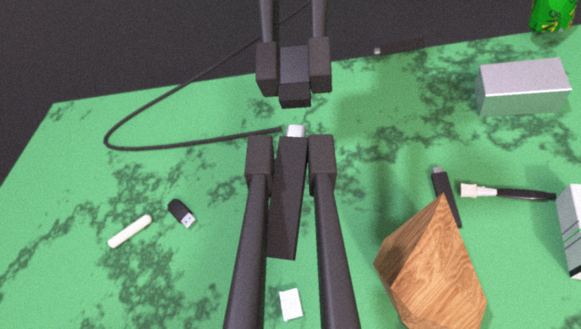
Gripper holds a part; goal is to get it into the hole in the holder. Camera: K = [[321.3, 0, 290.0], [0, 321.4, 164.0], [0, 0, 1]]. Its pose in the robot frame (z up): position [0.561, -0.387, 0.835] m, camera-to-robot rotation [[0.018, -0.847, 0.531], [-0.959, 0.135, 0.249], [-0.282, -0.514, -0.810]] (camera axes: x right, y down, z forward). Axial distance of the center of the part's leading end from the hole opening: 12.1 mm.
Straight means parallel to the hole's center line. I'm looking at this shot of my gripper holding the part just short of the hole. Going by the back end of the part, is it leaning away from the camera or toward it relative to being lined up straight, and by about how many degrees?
Toward the camera, 5°

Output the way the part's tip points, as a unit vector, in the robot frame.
[0.97, -0.17, 0.18]

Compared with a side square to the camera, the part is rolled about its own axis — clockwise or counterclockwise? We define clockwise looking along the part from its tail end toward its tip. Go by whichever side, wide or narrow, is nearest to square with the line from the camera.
Counterclockwise

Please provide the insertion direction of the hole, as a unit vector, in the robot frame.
[0.95, -0.06, 0.30]

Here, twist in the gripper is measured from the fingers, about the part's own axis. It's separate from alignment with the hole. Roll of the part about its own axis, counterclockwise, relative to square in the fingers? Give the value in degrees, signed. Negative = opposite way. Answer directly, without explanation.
7

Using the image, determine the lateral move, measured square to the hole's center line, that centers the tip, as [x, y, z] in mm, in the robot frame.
[1.1, 1.4, -3.0]

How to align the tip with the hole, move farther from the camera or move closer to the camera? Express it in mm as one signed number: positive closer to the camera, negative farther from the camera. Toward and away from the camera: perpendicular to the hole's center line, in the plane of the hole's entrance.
-3.4

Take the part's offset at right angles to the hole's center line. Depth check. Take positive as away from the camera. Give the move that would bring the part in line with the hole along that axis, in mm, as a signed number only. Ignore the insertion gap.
+3.4
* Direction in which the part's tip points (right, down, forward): [0.13, -0.94, 0.32]

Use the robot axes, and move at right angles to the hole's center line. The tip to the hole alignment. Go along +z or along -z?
-z
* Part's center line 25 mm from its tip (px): [289, 182]
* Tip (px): [296, 126]
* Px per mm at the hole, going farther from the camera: 0.9

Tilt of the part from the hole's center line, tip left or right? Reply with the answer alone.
Right

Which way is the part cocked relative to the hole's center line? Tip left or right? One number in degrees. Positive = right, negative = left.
8
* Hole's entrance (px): [295, 104]
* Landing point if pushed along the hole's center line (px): [296, 100]
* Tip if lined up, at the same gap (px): [295, 129]

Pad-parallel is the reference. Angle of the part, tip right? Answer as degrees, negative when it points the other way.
8
